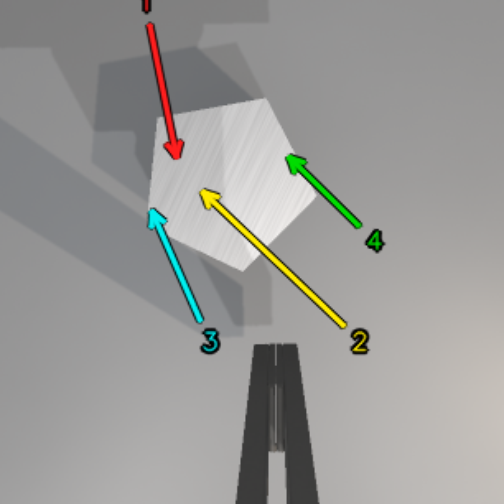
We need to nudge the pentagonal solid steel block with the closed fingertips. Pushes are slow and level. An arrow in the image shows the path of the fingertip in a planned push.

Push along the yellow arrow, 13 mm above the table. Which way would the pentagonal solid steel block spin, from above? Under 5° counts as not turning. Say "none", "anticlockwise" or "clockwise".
clockwise
